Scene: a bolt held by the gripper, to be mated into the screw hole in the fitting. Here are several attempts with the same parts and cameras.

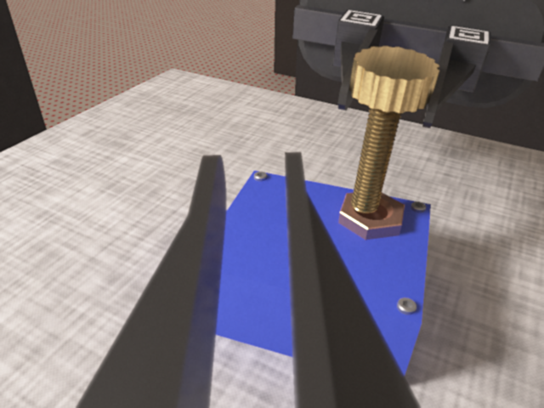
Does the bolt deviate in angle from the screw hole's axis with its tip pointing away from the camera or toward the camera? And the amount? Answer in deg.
away, 3°
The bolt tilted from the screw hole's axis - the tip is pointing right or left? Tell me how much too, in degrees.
left, 2°
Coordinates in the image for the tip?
x=364, y=205

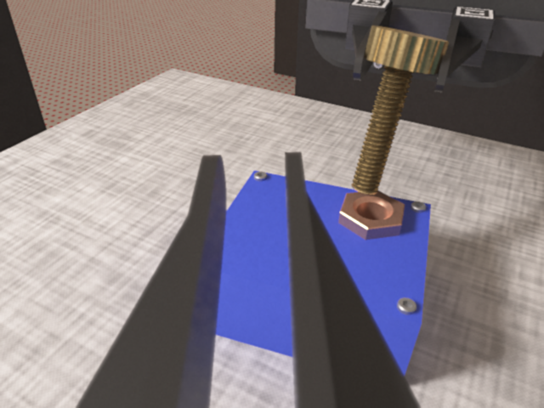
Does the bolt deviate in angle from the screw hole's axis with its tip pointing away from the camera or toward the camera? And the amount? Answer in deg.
toward, 13°
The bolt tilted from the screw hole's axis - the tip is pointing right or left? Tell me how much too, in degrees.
left, 6°
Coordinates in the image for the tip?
x=364, y=188

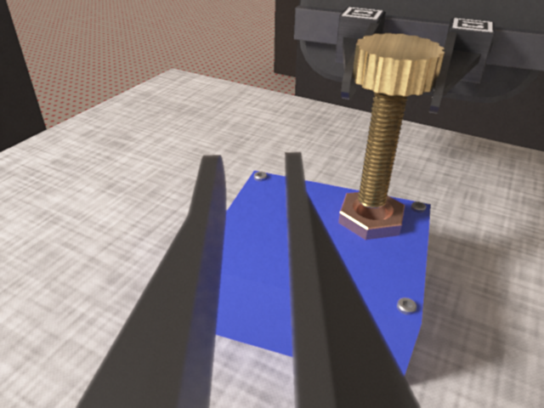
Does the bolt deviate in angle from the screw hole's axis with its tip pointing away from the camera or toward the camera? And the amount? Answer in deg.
0°
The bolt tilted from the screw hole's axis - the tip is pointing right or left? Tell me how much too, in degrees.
0°
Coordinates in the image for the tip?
x=371, y=200

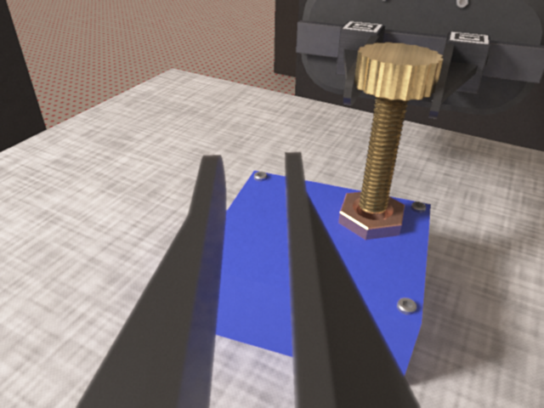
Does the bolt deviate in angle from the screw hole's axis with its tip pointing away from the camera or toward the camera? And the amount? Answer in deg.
toward, 3°
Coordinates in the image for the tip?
x=372, y=206

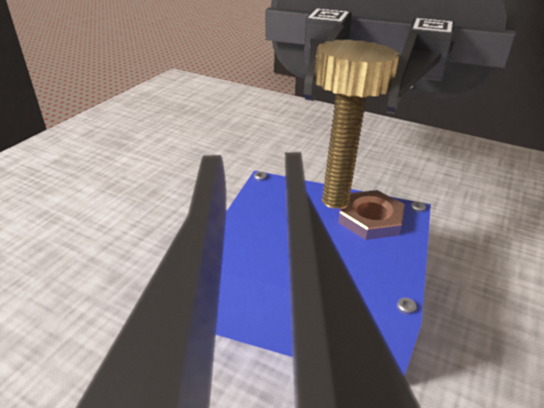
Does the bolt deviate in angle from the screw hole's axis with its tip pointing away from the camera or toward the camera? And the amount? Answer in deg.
toward, 3°
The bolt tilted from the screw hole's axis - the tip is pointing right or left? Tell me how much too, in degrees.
left, 1°
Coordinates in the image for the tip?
x=335, y=202

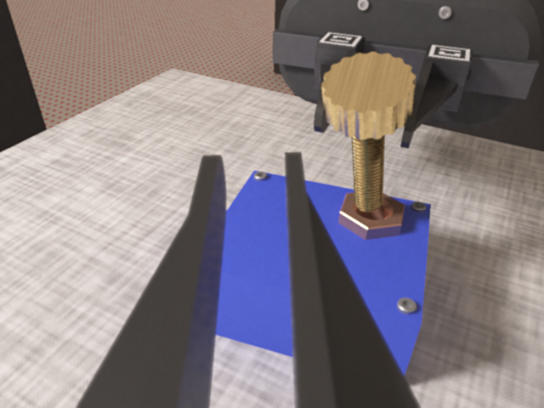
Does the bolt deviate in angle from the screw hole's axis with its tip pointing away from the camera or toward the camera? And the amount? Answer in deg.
away, 19°
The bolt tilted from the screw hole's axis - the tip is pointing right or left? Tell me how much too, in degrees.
right, 6°
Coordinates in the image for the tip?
x=368, y=201

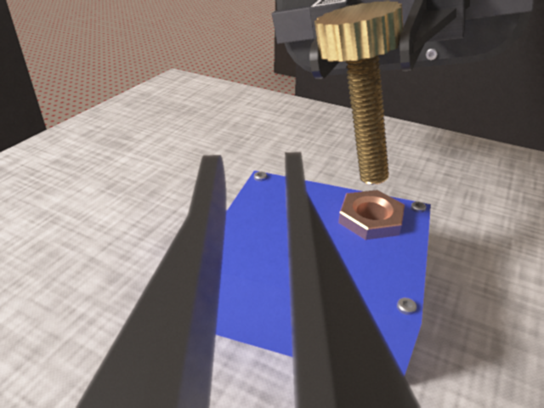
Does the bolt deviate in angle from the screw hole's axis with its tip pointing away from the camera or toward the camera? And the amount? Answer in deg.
toward, 1°
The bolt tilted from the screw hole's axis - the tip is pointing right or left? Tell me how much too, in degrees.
right, 14°
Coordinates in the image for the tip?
x=374, y=177

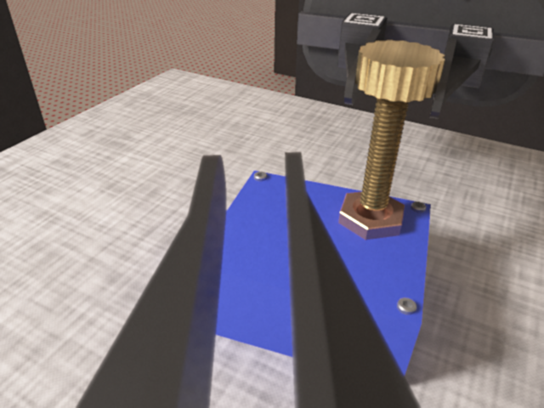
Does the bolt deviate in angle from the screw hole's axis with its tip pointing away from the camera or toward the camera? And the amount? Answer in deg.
0°
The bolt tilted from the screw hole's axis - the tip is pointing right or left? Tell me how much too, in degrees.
0°
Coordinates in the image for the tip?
x=373, y=202
